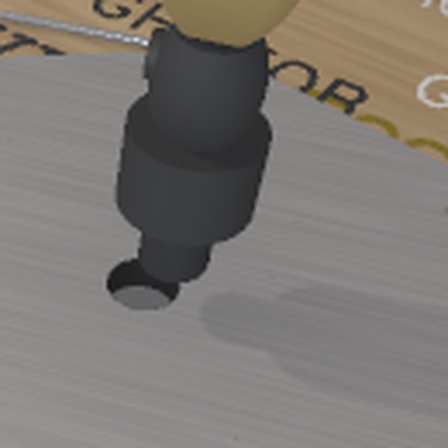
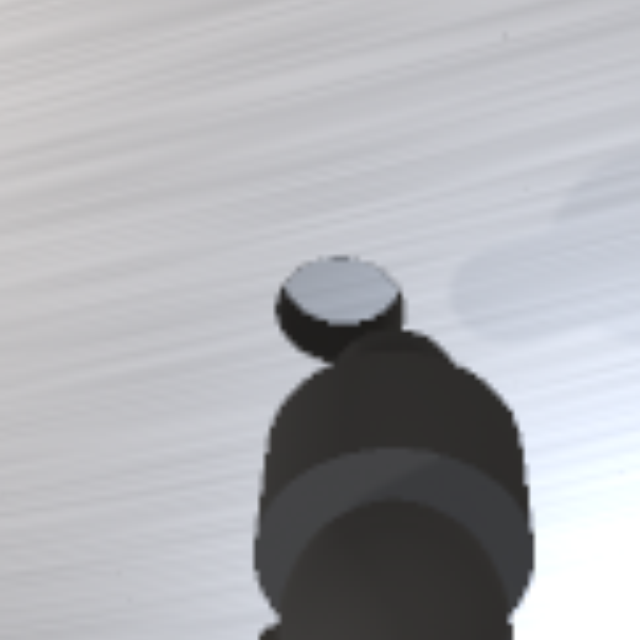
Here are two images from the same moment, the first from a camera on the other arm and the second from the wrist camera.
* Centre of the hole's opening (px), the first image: (143, 284)
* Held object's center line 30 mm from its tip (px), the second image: (394, 552)
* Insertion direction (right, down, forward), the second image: [-0.02, -0.37, 0.93]
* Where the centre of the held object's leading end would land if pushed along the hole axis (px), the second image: (394, 321)
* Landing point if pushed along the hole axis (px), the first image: (166, 300)
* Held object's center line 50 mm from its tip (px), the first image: (216, 34)
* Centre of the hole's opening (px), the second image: (340, 311)
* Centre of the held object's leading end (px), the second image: (394, 380)
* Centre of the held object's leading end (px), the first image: (172, 260)
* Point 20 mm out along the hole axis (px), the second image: (334, 419)
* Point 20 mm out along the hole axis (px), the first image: (153, 210)
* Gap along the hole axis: 11 mm
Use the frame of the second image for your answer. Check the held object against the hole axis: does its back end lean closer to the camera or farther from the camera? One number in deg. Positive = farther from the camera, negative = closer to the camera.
-4
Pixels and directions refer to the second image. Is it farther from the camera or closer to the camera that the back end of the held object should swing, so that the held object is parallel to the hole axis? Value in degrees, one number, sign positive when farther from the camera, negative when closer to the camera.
4
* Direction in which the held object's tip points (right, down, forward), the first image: [-0.03, 0.65, 0.76]
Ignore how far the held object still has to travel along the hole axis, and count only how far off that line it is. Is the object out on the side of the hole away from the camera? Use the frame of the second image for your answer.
Yes
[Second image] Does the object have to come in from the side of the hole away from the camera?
Yes
